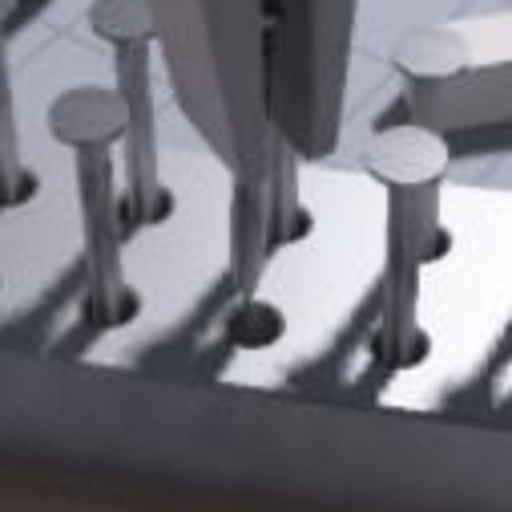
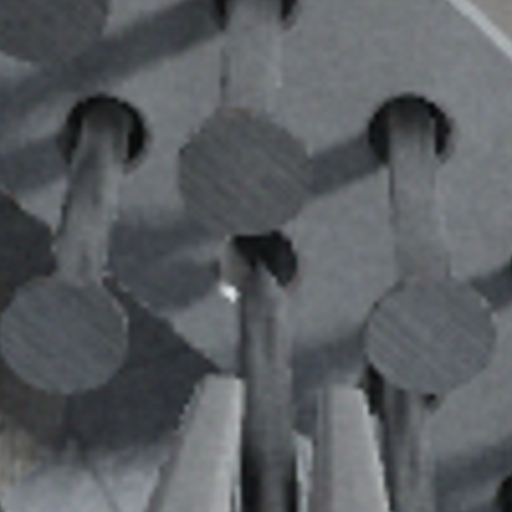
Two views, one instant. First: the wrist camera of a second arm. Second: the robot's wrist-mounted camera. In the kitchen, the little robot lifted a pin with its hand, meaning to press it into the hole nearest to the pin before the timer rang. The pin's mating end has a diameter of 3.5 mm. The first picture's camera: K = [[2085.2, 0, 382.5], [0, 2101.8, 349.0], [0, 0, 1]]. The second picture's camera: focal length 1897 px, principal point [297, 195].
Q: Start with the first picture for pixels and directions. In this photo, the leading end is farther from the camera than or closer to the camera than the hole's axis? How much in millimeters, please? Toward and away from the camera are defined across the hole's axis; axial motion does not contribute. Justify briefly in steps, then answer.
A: The first picture: leading end at [246, 306], hole at [252, 324]
The second picture: leading end at [258, 261], hole at [257, 266]
Let g be the gap along the axis, d the offset away from the first picture's camera, and s the offset to the right in the first picture
s ≈ -0.6 mm
In the first picture it looks 2.0 mm out along the axis: 0.68 g + 0.73 d = 2.0
In the second picture it looks -0.4 mm out along the axis: 0.52 g - 0.75 d + 0.42 s = -0.4
Solving: g = 1.6 mm, d = 1.3 mm
So: Farther, 1.3 mm
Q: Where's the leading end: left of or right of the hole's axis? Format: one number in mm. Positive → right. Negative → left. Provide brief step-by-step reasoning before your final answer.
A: Leading end at [246, 306], hole at [252, 324]
Gap along the axis ≈ 1.6 mm
Pushed straight in, it lands at [246, 316]
Its miss has a component of 6.1 px left
Scale that way ≈ 9.6 px/mm
Offset = 6.1 / 9.6 = 0.6 mm
So: -0.6
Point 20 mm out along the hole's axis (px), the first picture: [248, 183]
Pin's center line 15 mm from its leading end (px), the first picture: [248, 198]
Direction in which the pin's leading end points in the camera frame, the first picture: [-0.06, 0.69, 0.72]
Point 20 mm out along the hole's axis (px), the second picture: [251, 425]
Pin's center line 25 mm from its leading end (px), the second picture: [268, 472]
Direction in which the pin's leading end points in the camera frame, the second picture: [-0.04, -0.49, 0.87]
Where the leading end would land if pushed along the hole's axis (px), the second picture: [259, 250]
